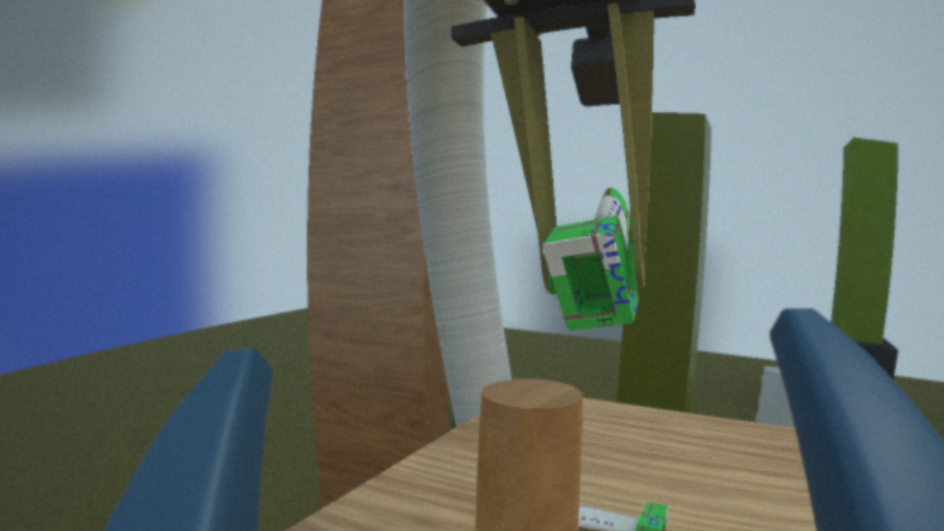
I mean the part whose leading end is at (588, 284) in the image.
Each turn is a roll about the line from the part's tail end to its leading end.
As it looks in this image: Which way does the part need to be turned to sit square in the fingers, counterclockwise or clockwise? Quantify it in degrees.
clockwise, 7°

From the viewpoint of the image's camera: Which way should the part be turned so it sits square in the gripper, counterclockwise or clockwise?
clockwise
